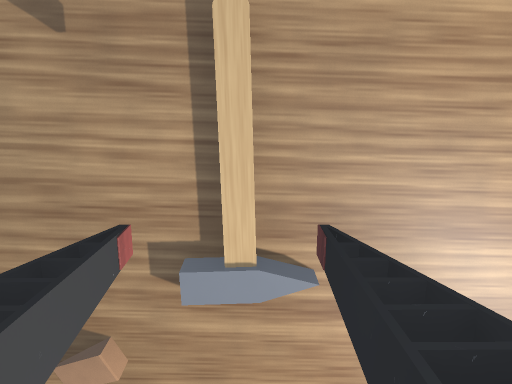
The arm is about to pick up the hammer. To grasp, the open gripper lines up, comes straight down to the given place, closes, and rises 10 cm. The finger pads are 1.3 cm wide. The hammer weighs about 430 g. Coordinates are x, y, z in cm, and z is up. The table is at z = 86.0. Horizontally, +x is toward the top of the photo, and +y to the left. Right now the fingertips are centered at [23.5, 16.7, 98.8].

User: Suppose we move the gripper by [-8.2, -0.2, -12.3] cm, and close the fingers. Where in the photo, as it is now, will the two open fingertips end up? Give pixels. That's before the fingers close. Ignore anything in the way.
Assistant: [190, 284] and [287, 283]

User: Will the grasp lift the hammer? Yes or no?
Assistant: No
